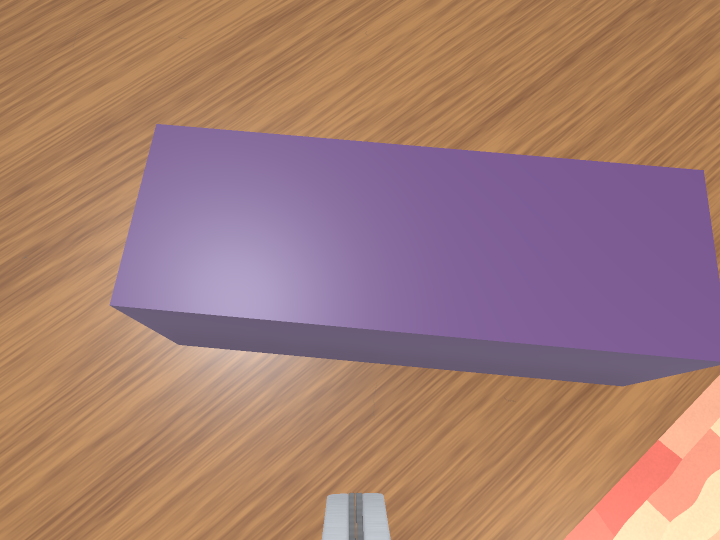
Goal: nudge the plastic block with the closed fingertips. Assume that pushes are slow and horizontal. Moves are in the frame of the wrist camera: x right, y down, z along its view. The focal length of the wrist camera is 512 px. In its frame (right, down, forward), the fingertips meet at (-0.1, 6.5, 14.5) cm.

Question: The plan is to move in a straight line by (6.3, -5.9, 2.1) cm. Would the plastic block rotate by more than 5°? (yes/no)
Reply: yes
